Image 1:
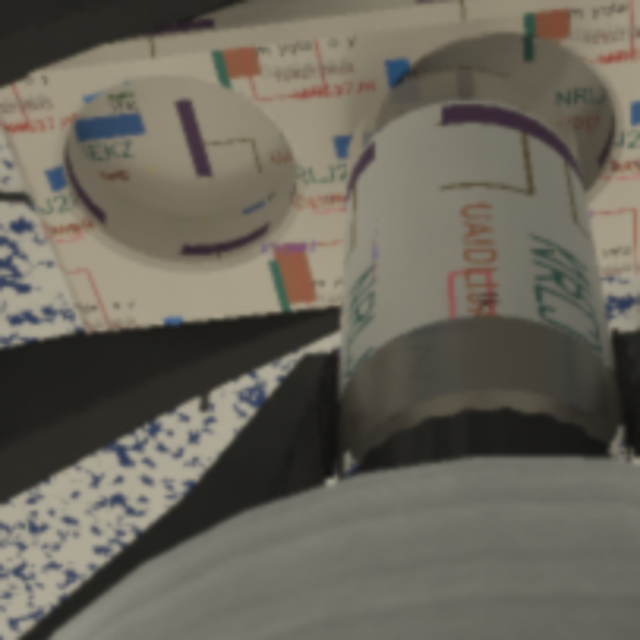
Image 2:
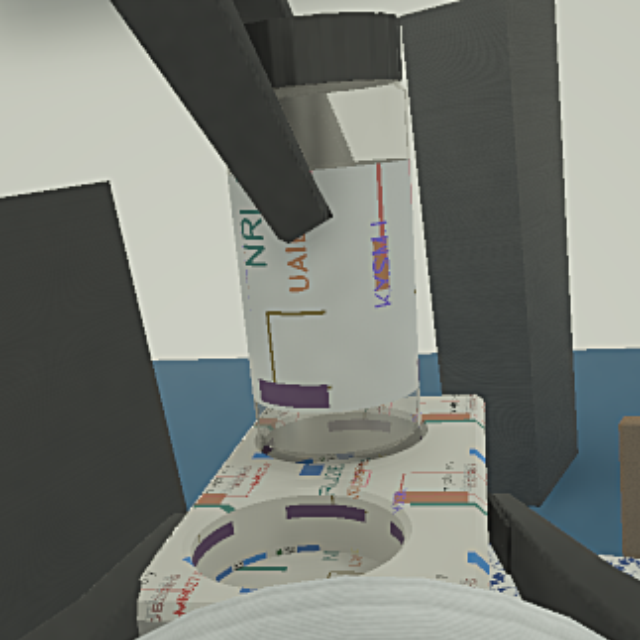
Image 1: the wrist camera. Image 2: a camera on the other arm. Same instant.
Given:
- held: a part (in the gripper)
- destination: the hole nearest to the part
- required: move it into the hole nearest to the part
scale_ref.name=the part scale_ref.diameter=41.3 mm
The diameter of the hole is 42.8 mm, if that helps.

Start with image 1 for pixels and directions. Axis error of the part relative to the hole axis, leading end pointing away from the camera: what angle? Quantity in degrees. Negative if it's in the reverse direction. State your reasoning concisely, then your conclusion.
If it were straight, the part would be seen about 36° from end-on
It's seen about 36° from end-on
Its tail end leans 36 - 36 = 0°
Answer: 0
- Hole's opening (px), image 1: (499, 142)
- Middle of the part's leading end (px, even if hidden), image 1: (462, 159)
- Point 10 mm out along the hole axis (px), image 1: (502, 176)
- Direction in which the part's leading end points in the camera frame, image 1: [-0.03, -0.69, 0.72]
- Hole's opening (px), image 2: (340, 432)
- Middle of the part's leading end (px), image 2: (339, 432)
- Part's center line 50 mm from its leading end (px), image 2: (323, 228)
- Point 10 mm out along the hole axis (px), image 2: (337, 396)
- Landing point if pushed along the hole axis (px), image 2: (340, 441)
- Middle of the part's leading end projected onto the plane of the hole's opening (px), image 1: (461, 151)
